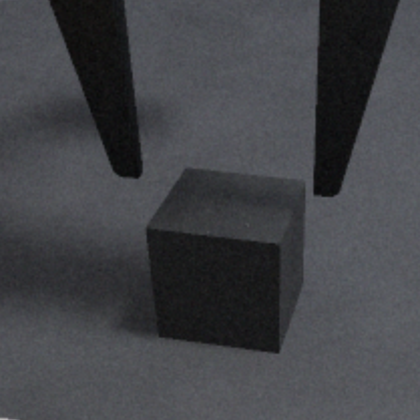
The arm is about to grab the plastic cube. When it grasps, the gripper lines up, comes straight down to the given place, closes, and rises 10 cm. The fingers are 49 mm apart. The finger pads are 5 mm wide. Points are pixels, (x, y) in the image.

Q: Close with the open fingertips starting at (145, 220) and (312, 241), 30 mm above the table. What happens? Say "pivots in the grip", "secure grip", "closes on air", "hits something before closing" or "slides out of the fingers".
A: secure grip
